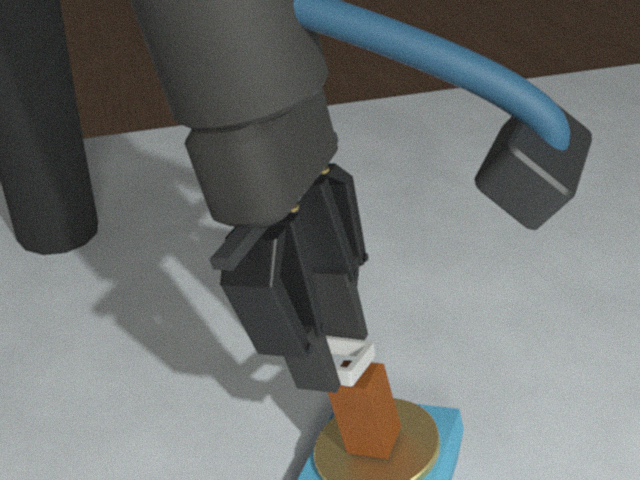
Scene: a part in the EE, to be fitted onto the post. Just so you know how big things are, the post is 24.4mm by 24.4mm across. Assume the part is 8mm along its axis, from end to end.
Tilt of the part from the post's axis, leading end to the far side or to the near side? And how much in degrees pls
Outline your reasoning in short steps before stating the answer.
Leading end at (336, 366)
10 mm back along its center line: (334, 350)
If it were straight, that would be at (331, 352)
The difference has a component of 1.9 px to the far side
At about 1.19 px/mm, that's 1.9 / 1.19 = 1.6 mm
Its back end leans asin(1.6 / 10) = 9° that way, so its leading end points to the near side
Final answer: 9° to the near side
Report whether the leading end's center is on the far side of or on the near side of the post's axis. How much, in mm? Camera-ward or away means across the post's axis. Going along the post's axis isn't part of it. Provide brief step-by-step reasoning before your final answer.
Leading end at (336, 366), post at (354, 373)
Gap along the axis ≈ 10.7 mm
Pushed straight on, it lands at (340, 382)
Its miss has a component of 3.6 px to the near side
Scale that way ≈ 1.22 px/mm
Offset = 3.6 / 1.22 = 3.0 mm
Final answer: 3.0 mm to the near side
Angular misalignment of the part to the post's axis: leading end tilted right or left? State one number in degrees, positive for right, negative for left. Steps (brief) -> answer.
Leading end at (336, 366)
10 mm back along its center line: (334, 350)
If it were straight, that would be at (331, 352)
The difference has a component of 3.1 px right
At about 1.92 px/mm, that's 3.1 / 1.92 = 1.6 mm
Its back end leans asin(1.6 / 10) = 9° that way, so its leading end points left
Final answer: -9
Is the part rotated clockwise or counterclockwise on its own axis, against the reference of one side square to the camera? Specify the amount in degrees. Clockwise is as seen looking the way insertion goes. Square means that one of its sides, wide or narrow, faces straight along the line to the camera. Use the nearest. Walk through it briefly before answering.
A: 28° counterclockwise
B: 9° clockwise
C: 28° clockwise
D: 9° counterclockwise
Across its leading end, its midline runs from (309, 362) to (364, 370)
Square to the camera, that would run from (305, 370) to (366, 363)
So it's rolled about 28° clockwise
Final answer: C
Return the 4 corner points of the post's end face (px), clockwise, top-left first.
(344, 359), (378, 362), (365, 389), (330, 385)
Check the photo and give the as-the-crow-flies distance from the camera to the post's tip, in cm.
41.8 cm
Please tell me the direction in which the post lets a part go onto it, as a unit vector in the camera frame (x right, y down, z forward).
[0.25, 0.84, 0.49]
